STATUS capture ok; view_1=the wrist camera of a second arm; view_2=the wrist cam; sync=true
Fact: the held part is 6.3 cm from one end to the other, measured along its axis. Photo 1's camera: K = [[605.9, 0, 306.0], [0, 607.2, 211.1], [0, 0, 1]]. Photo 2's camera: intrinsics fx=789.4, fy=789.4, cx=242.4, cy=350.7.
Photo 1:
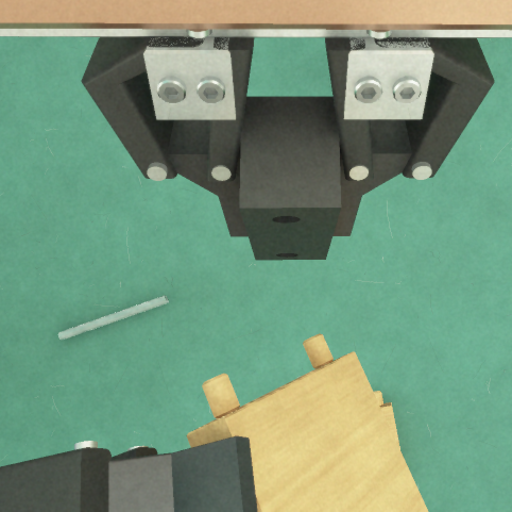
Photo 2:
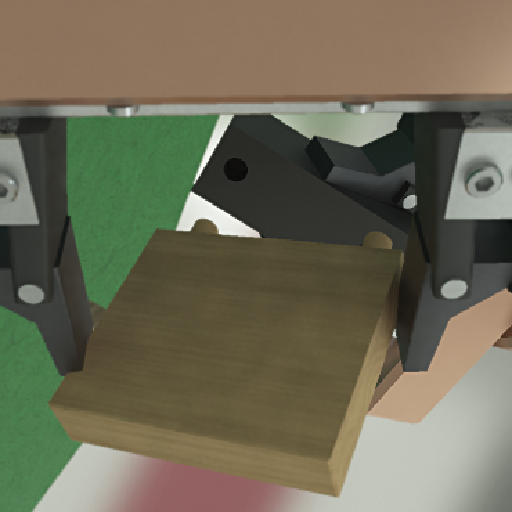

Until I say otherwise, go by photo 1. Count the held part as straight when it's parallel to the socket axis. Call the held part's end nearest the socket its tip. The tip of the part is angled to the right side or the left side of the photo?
It is angled to the left side.
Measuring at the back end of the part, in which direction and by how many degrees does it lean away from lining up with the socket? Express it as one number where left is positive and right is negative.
-24°
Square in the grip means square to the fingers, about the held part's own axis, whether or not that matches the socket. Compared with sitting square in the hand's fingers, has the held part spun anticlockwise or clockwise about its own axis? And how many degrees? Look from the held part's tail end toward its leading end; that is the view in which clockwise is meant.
anticlockwise, 13 deg
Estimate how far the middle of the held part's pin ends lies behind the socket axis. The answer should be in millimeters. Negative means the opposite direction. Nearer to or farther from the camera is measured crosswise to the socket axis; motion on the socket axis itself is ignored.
4.2
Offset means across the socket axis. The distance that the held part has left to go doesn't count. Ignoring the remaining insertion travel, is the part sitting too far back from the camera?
Yes.
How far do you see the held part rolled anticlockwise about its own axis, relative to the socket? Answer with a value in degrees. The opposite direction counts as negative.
38
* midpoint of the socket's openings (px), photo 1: (286, 239)
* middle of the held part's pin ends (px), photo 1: (268, 355)
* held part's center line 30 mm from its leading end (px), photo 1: (316, 466)
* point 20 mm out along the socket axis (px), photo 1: (287, 314)
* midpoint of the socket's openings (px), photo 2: (303, 211)
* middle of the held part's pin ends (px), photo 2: (289, 233)
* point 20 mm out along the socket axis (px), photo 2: (296, 241)
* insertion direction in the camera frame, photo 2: [0.15, -0.52, 0.84]
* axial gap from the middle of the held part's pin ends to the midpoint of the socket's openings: 30.1 mm
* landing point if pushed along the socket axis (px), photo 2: (300, 189)
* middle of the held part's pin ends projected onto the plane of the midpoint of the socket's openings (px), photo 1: (268, 243)
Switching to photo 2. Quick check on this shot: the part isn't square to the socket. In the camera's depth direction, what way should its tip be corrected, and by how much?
Away from the camera, 22°
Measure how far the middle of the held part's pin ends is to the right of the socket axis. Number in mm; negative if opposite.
-2.2
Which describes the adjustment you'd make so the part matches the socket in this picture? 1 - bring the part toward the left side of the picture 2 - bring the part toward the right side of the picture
2
